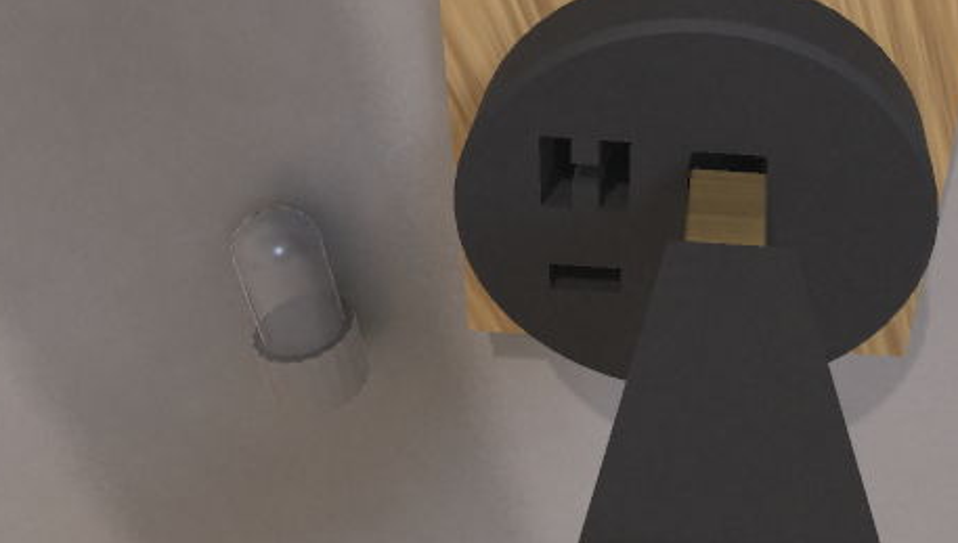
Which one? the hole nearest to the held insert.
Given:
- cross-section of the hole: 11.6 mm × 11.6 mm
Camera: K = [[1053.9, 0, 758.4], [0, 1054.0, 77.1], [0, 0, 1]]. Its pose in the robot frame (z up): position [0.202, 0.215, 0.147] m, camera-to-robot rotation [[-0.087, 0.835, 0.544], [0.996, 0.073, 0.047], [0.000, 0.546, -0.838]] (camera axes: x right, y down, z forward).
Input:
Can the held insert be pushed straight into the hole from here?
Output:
Yes. It's lined up and straight, so guide it straight in.

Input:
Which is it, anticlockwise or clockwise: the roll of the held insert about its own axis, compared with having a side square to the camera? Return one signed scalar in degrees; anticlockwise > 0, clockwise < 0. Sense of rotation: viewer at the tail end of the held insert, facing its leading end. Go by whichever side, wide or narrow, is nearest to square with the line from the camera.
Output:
-2

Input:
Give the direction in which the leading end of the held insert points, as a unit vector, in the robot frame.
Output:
[0.00, 0.00, -1.00]

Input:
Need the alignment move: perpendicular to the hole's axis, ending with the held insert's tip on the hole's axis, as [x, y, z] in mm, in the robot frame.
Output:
[0.3, 0.0, 0.0]

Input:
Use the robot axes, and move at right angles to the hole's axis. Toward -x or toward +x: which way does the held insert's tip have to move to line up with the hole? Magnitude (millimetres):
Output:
0 mm

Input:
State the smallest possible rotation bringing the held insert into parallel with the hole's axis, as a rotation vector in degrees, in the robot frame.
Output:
[0, 0, 0]
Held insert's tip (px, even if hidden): (726, 197)
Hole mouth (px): (726, 184)
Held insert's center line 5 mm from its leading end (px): (725, 220)
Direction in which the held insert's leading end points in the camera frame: [0.00, -0.55, 0.84]
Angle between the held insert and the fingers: 0°
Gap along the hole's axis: 3 mm
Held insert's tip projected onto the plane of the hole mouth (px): (726, 183)
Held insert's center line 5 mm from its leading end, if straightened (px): (725, 220)
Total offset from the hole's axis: 0 mm
